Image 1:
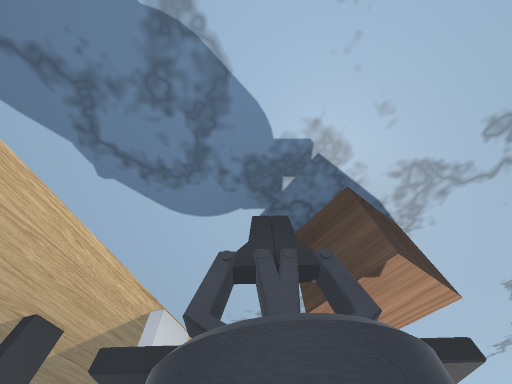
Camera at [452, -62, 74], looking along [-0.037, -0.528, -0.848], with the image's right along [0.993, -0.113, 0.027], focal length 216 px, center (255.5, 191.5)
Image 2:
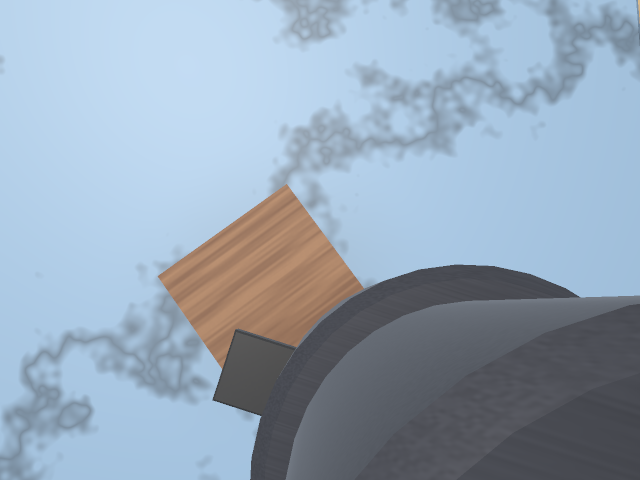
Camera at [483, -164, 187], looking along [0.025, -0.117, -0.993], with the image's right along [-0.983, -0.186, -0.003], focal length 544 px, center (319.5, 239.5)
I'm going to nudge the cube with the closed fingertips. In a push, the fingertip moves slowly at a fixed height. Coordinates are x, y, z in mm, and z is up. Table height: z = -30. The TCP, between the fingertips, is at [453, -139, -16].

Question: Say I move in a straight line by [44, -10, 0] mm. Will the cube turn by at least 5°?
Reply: Yes
